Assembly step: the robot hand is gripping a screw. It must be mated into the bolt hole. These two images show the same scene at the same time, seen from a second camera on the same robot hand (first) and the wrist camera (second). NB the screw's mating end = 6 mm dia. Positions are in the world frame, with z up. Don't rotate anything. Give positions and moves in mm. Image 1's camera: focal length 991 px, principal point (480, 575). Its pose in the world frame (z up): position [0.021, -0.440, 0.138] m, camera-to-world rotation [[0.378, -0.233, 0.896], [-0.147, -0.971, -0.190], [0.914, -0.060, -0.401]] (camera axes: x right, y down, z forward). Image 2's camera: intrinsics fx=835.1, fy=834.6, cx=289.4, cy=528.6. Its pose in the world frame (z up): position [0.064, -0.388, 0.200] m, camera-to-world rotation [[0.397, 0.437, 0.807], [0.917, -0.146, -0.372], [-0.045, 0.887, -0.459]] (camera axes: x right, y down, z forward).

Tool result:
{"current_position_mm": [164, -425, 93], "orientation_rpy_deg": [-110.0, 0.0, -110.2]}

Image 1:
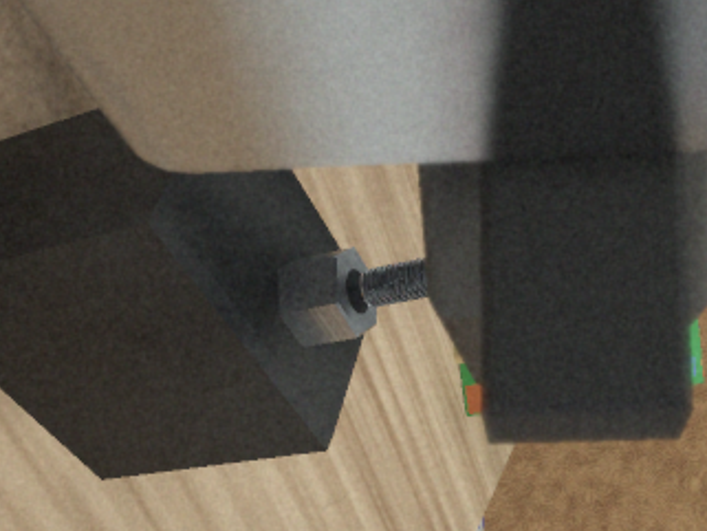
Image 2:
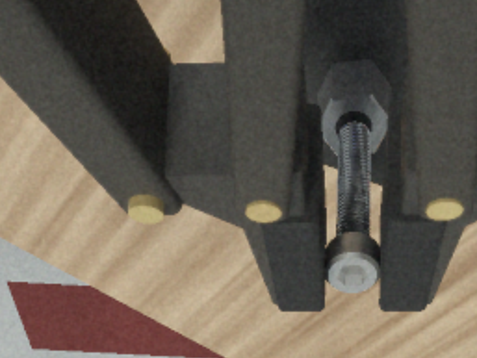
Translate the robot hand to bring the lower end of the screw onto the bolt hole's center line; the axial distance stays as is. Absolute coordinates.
[164, -425, 93]
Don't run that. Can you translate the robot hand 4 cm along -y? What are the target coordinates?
[164, -465, 93]
